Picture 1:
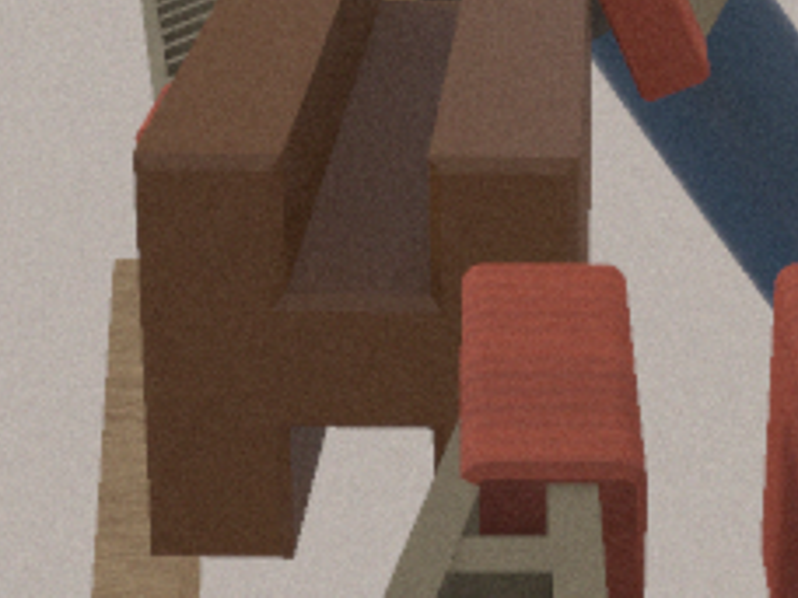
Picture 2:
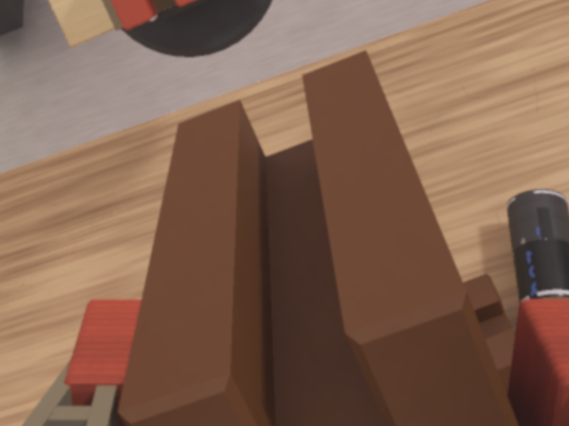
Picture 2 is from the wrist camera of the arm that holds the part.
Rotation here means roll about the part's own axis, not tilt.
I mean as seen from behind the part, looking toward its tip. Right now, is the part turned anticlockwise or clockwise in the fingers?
anticlockwise
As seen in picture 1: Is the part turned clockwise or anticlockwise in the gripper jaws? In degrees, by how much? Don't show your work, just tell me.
clockwise, 23 degrees
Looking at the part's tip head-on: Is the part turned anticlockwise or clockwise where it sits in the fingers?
clockwise
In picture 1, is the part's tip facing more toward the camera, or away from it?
toward
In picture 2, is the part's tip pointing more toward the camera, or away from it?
away
